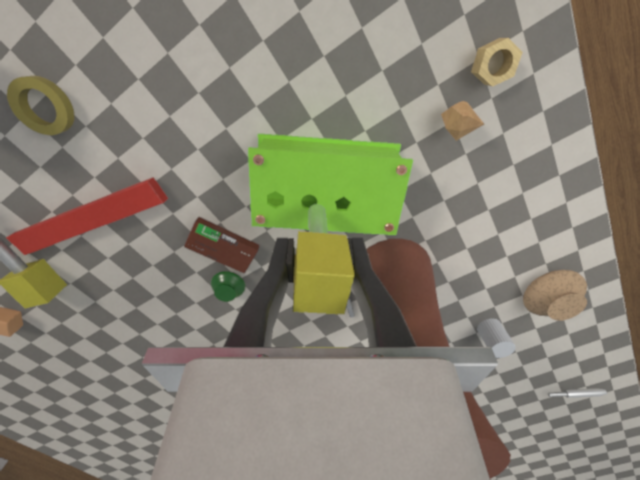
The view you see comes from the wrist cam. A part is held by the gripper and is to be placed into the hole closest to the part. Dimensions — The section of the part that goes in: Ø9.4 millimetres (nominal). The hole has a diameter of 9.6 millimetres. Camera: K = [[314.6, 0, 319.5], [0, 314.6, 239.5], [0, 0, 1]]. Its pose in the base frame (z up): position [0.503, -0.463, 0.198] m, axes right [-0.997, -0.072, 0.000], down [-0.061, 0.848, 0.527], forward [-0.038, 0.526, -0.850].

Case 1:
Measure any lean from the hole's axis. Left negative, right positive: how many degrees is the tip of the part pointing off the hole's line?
-2°
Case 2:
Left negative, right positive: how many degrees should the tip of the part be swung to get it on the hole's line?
2°
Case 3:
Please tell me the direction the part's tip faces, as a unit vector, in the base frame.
[0.04, -0.05, -1.00]
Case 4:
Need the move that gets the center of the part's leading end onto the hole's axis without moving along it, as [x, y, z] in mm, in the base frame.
[4.6, -0.8, 0.0]
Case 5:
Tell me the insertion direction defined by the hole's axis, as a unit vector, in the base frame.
[0.00, 0.00, -1.00]
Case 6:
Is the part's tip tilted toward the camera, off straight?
Yes.
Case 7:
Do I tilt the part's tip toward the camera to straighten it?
No.
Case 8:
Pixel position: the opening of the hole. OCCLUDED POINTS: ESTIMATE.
(309, 202)
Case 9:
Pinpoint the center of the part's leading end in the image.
(317, 211)
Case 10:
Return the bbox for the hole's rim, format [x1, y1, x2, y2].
[300, 194, 317, 209]
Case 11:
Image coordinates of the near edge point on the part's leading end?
(317, 204)
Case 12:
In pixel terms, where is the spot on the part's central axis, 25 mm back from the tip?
(318, 237)
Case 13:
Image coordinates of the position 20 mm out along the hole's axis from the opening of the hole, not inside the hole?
(308, 218)
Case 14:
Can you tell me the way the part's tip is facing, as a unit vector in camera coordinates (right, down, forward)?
[-0.04, -0.57, 0.82]
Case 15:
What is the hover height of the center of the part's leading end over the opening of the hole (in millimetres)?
9.7 mm
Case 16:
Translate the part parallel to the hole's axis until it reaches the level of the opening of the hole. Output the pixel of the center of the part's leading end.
(317, 204)
